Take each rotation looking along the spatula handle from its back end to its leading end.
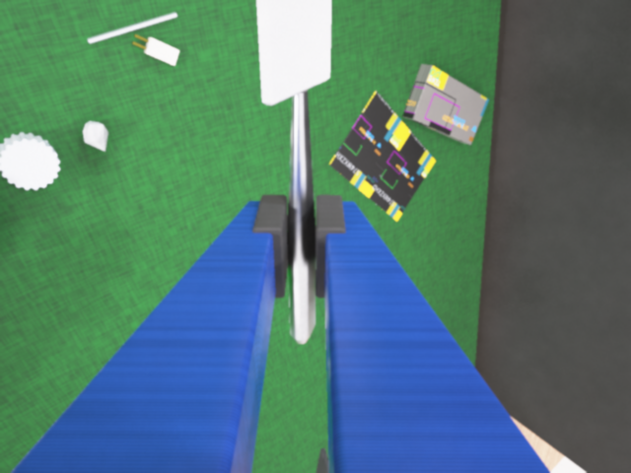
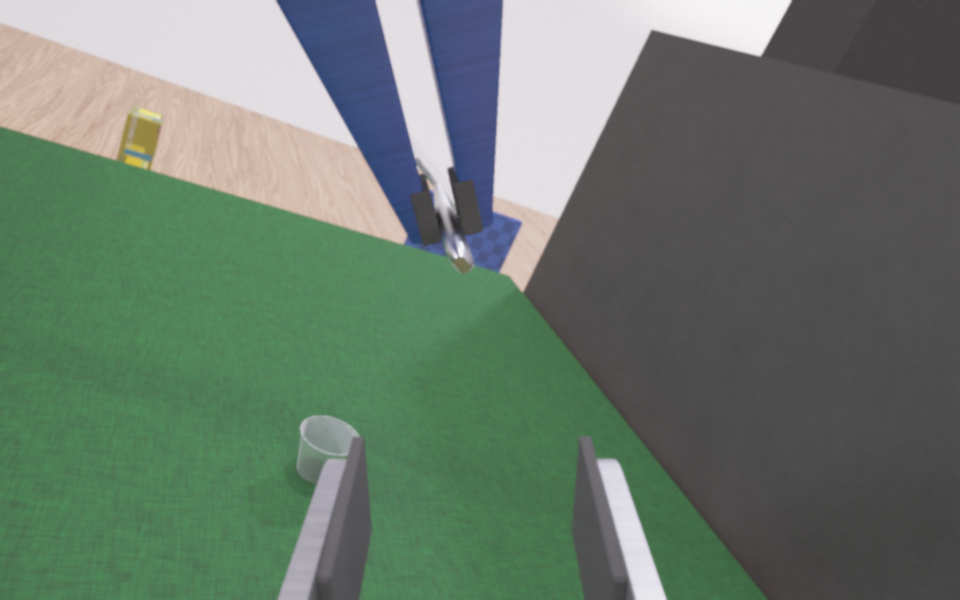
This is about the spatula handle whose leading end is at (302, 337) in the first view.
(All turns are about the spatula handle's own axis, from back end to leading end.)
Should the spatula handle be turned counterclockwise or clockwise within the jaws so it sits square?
Counterclockwise
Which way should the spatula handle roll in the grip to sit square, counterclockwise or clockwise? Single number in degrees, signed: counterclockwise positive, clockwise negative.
23.6
